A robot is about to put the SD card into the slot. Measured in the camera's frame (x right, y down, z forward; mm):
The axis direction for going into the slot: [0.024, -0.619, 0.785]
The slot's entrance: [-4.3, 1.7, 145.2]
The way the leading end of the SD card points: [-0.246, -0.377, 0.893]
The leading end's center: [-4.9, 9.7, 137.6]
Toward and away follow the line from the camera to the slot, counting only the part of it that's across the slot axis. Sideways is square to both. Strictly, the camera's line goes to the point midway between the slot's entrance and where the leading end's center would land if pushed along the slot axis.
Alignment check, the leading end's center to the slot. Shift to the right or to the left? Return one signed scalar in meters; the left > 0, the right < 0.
0.000
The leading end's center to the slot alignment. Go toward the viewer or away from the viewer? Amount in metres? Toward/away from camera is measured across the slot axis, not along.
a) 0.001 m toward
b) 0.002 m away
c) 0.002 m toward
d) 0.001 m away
c
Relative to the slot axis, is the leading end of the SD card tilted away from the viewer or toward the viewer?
Away
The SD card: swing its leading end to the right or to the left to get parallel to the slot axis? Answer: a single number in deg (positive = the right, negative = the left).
14
